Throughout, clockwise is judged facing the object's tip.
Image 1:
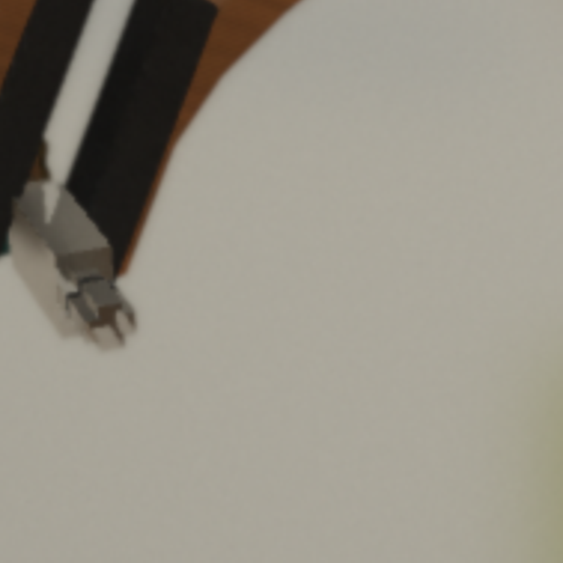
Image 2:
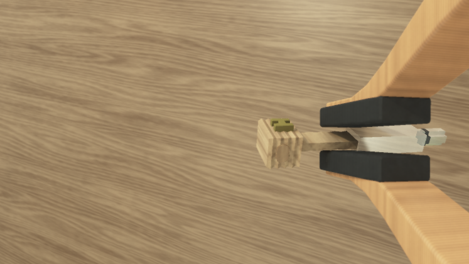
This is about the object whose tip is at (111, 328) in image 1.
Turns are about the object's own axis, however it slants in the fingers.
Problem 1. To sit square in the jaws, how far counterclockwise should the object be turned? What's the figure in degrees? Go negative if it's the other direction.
-25
